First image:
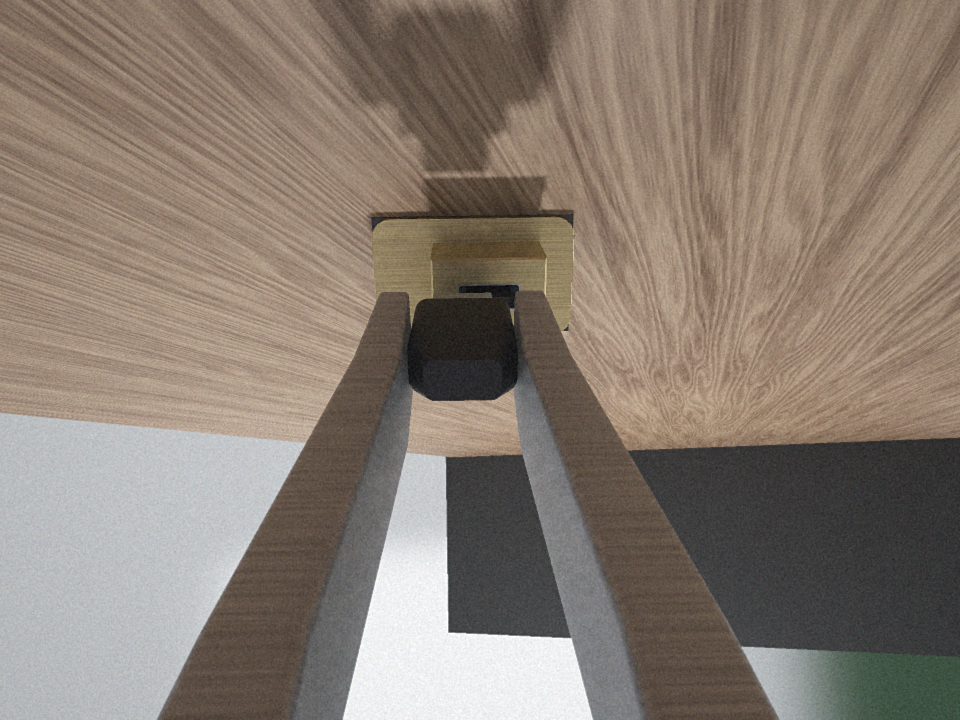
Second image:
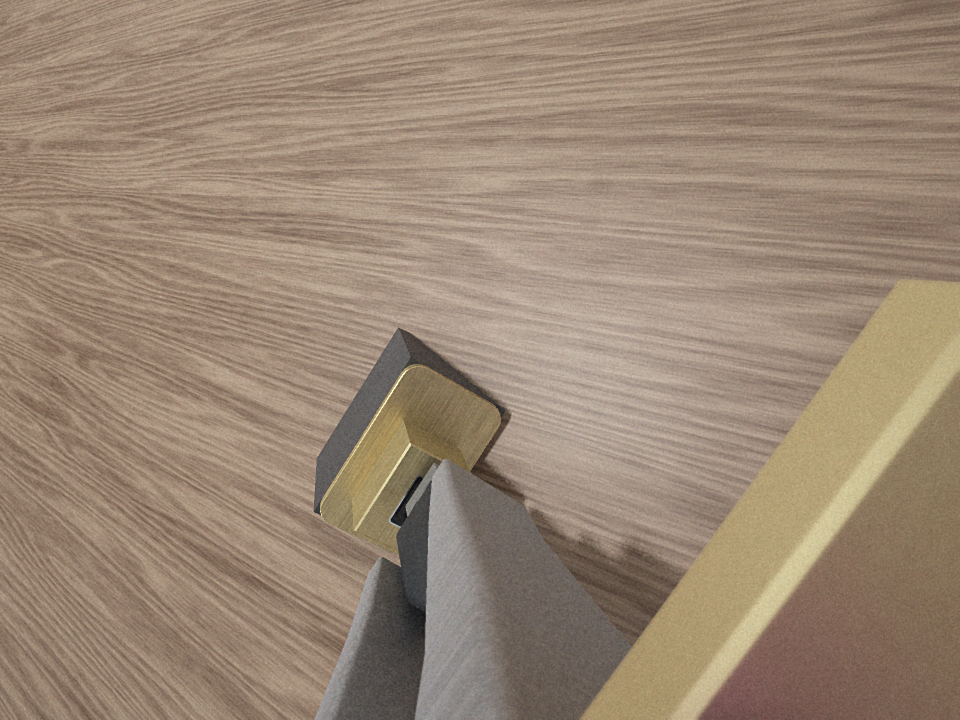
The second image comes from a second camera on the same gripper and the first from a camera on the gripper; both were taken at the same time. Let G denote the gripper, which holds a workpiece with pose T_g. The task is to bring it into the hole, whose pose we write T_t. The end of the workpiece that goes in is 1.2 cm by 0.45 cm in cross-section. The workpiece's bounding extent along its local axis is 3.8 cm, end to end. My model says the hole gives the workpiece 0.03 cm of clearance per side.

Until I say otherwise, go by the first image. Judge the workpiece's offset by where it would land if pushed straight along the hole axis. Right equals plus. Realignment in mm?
6 mm
